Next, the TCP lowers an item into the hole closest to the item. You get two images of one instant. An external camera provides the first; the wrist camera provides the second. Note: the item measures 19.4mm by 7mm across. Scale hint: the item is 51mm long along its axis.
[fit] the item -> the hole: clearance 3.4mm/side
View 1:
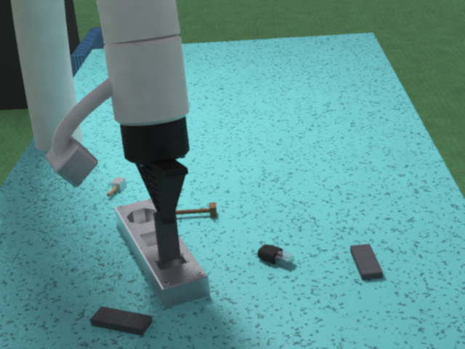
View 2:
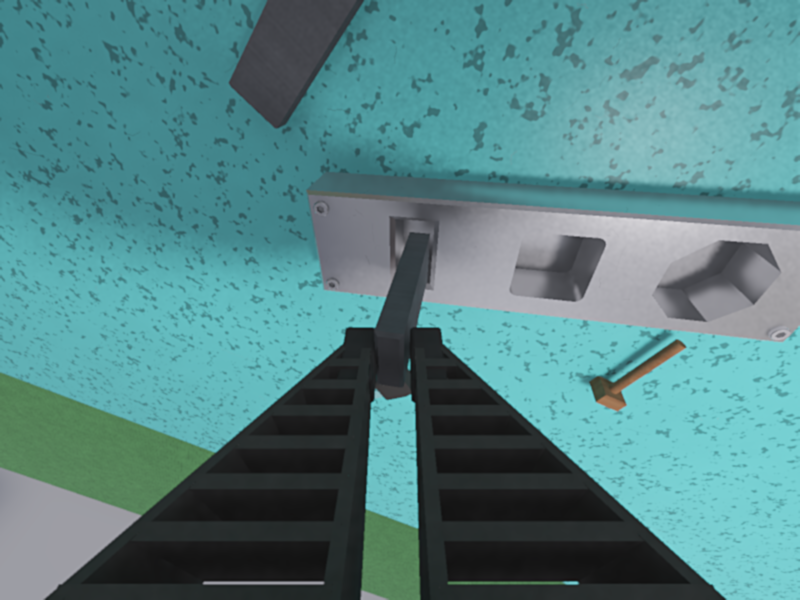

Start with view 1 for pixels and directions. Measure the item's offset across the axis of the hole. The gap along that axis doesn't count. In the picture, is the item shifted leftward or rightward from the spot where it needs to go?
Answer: It's shifted leftward.
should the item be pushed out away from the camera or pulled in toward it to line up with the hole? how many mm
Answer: pulled in toward the camera, 2.1 mm
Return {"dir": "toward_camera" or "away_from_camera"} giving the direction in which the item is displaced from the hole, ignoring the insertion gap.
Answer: {"dir": "away_from_camera"}
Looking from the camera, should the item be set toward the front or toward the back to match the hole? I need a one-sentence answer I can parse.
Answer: It should be set toward the front.
